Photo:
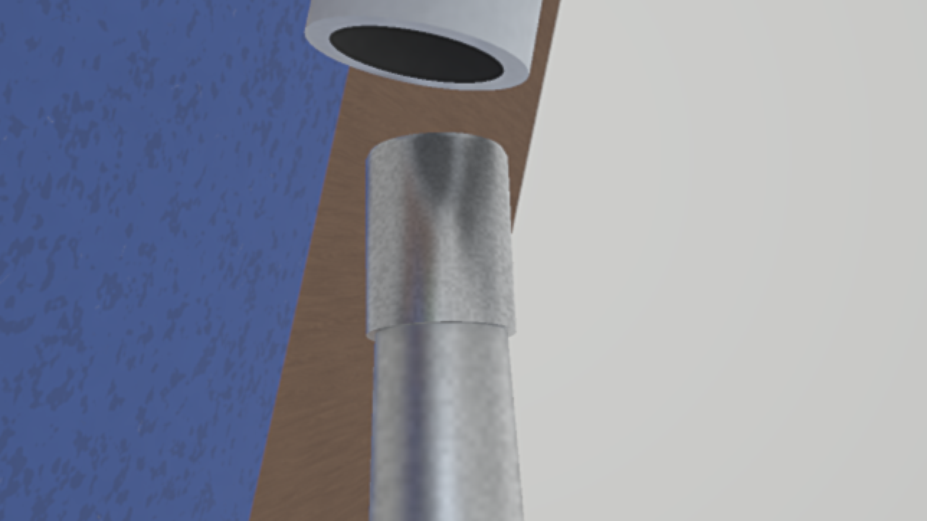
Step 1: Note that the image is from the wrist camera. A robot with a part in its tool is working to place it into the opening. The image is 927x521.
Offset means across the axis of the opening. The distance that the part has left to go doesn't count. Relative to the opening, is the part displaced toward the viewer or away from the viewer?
Away from the viewer
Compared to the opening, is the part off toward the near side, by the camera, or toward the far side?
Toward the far side, 11.1 mm.
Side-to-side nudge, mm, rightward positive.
-2.7 mm
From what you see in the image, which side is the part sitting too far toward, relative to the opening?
The right
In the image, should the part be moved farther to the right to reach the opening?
No
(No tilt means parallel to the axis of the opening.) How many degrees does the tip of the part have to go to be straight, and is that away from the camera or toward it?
9°, toward the camera
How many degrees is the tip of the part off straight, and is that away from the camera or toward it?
9°, away from the camera
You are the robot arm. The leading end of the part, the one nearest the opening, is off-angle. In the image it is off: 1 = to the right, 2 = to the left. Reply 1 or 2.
2
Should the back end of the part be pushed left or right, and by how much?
Left, 11°
